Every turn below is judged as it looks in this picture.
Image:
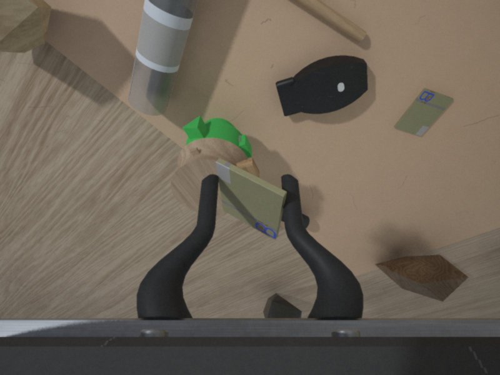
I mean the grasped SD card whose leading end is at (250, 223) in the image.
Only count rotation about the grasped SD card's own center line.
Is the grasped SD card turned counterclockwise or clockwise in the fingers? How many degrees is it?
Clockwise, 32°
